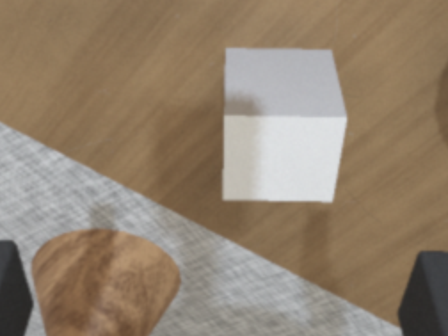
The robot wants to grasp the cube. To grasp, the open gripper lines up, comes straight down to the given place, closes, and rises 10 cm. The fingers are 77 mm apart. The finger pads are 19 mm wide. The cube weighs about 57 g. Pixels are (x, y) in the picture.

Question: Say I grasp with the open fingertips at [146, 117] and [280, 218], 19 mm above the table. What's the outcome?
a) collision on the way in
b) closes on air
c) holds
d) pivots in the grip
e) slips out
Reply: e
